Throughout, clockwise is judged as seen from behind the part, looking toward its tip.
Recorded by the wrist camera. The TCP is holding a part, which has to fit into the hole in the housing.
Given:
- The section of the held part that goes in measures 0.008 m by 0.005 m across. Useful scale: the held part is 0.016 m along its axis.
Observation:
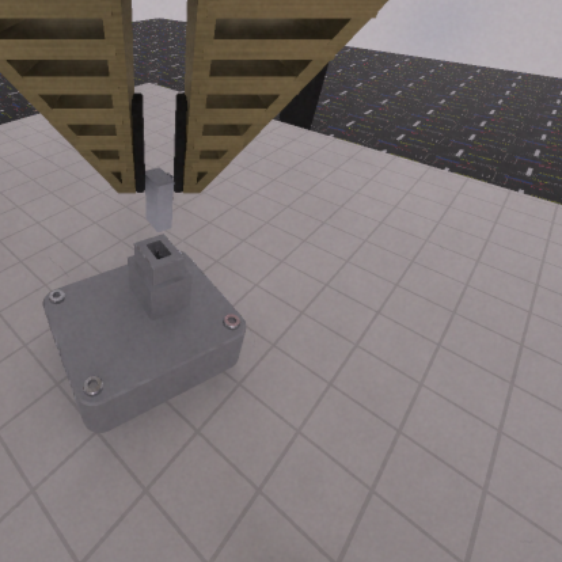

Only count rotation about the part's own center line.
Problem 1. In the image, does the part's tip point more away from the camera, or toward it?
away
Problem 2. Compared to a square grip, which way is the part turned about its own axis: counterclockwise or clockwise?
counterclockwise
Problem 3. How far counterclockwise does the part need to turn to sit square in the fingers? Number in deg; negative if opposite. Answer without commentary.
-28
